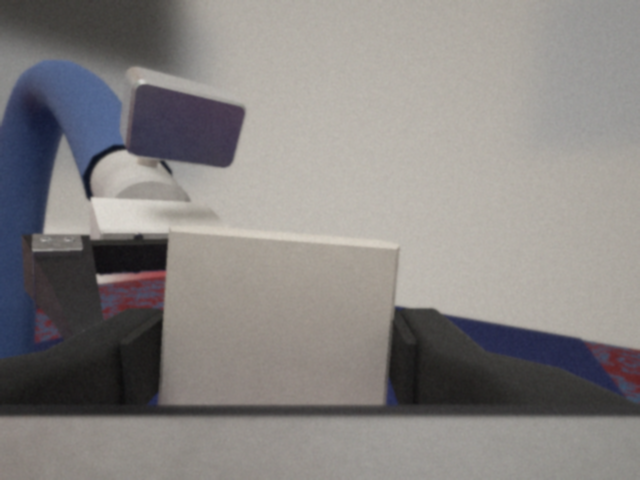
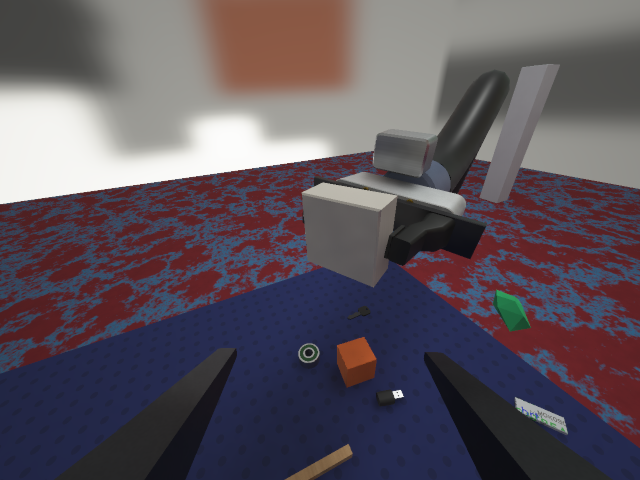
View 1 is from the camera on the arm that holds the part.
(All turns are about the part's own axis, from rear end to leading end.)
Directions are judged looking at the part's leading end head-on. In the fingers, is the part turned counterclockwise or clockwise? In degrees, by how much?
Counterclockwise, 5°

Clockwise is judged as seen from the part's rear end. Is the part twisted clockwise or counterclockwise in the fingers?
Clockwise

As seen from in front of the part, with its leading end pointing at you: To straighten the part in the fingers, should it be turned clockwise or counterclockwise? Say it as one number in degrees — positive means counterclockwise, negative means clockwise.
-5

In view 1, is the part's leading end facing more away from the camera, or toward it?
Away
